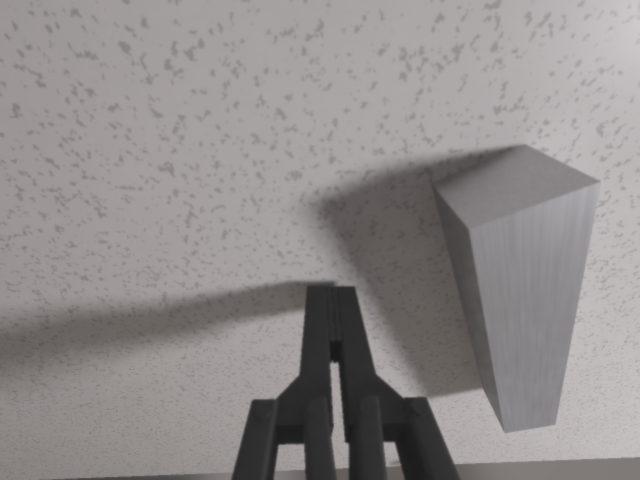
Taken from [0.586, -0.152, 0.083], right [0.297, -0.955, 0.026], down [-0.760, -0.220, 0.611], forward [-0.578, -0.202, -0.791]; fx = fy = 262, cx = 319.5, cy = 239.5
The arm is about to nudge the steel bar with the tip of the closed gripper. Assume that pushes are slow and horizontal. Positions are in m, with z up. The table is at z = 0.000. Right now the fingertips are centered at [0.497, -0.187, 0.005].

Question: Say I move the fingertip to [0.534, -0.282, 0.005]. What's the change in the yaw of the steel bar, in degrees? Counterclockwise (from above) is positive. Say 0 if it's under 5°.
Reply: -32

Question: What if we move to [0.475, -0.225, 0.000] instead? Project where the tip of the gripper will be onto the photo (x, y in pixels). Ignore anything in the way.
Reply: [381, 329]
